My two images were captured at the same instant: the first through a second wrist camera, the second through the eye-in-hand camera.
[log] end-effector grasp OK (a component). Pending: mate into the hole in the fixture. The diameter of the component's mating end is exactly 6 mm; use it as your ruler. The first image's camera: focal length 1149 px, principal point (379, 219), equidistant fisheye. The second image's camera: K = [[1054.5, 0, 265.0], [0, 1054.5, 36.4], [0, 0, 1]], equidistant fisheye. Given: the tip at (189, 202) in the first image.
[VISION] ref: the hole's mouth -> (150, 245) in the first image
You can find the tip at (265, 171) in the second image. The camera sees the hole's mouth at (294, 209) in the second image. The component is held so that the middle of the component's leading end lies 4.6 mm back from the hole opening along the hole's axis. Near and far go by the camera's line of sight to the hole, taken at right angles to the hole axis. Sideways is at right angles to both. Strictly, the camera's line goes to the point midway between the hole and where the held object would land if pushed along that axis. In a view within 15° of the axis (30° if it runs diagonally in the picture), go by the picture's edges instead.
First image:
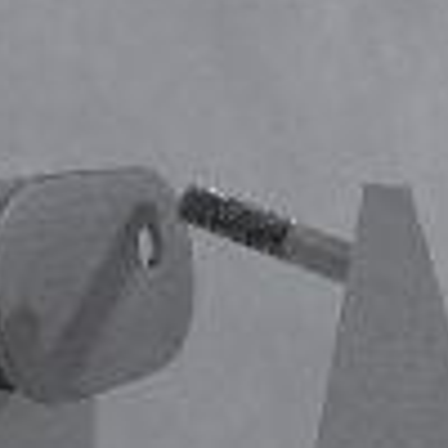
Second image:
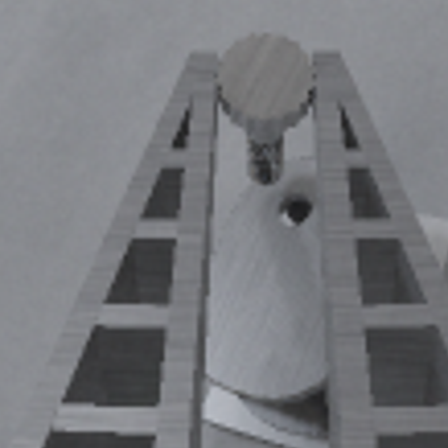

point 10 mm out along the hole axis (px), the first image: (208, 242)
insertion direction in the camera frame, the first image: [-0.91, 0.05, 0.41]
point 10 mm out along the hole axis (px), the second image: (275, 182)
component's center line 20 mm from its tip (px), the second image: (265, 122)
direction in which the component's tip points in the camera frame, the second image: [0.00, 0.50, 0.87]
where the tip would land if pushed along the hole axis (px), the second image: (274, 183)
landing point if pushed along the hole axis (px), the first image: (163, 204)
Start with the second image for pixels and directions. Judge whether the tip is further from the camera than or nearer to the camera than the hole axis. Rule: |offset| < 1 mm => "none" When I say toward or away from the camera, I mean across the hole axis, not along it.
further
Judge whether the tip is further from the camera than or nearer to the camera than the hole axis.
further
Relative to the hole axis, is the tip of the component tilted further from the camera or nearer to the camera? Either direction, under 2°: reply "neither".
further
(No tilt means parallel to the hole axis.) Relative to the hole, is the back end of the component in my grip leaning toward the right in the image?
Yes
